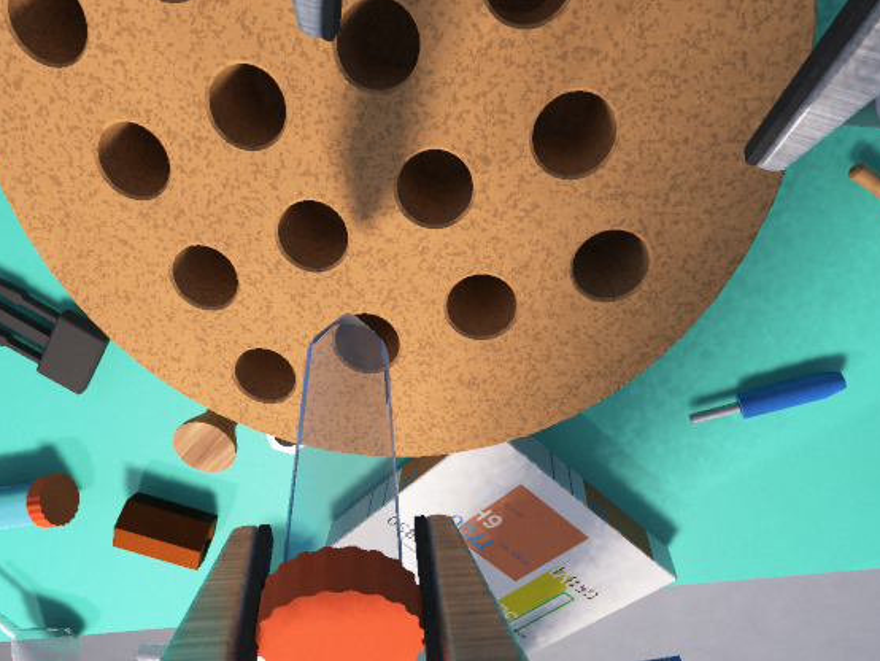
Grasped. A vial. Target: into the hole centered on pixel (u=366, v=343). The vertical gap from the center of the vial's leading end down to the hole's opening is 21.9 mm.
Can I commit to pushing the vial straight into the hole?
Not yet. Swing the vial's tail end 10 degrees left, pivoting on its leading end. Shift the vial 7.1 mm right and 18.5 mm farther from the camera. Then push it straight in.
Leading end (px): (348, 321)
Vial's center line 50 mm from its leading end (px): (345, 447)
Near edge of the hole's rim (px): (376, 316)
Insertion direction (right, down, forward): [0.12, -0.52, 0.84]
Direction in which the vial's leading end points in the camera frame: [-0.05, -0.56, 0.83]
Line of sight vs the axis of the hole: 32 degrees
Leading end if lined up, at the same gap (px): (354, 382)
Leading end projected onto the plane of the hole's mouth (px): (362, 286)
